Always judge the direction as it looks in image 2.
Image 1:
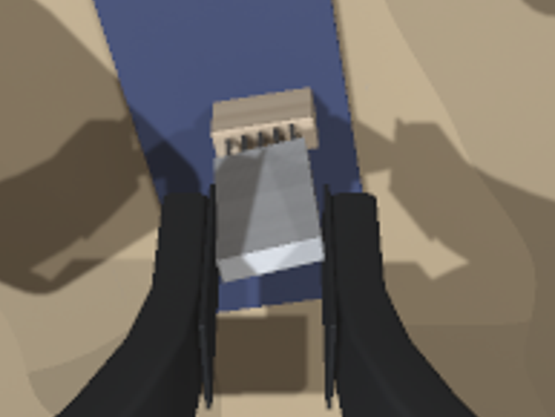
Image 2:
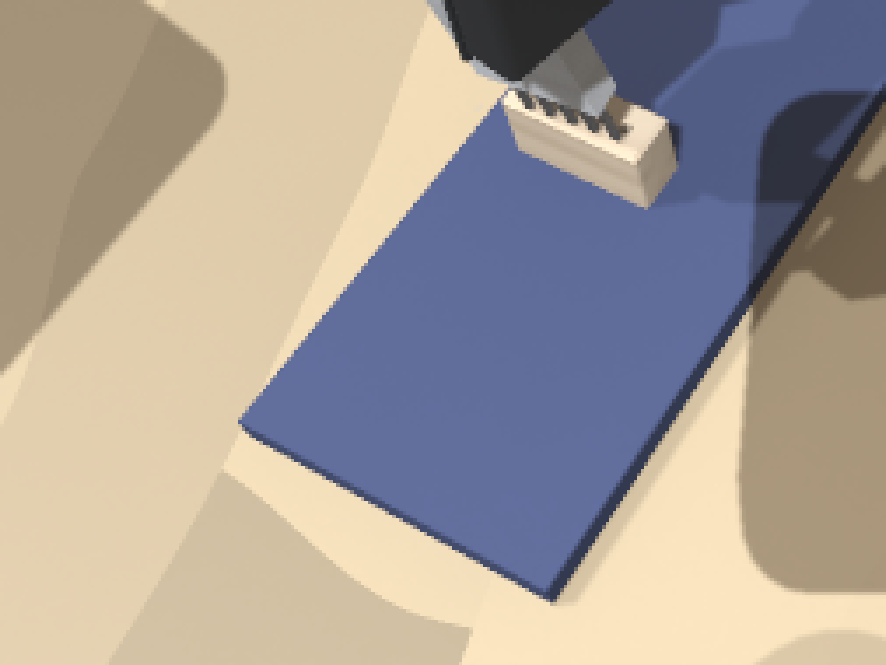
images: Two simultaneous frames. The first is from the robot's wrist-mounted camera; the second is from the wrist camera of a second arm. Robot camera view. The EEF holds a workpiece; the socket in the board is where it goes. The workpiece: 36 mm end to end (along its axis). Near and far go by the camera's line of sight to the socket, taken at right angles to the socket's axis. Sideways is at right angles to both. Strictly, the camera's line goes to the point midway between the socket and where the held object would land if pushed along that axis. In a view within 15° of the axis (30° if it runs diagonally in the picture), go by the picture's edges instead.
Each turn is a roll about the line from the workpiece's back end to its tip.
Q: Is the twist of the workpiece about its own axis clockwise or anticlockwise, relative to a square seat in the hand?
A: Anticlockwise
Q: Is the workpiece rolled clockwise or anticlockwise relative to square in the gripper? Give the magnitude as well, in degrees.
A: 13 degrees anticlockwise
